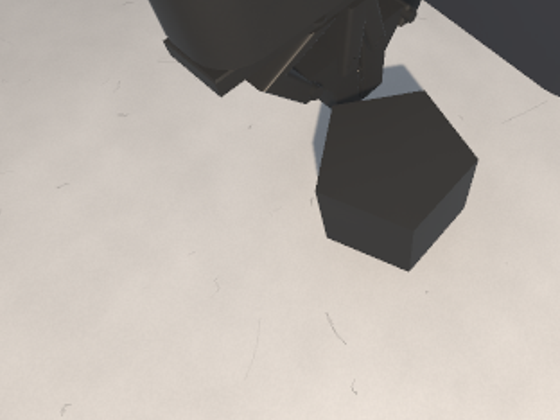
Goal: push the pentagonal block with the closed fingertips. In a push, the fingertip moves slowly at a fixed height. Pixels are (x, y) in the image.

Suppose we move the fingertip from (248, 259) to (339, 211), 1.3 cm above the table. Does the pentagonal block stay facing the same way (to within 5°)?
Yes
